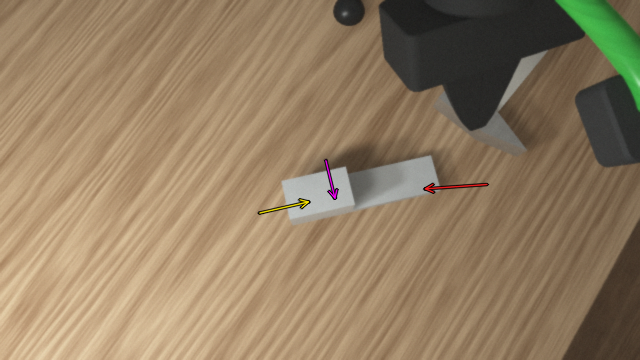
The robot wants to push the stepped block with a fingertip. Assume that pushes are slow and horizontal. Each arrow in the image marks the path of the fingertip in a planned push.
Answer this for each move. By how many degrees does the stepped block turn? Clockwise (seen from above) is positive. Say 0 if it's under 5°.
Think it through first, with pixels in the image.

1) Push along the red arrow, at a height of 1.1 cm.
Center of mass: (340, 193)
Path: (487, 184) to (425, 188)
The line of the push goes through the center of mass.
That leaves almost no lever to turn it.
Answer: 0
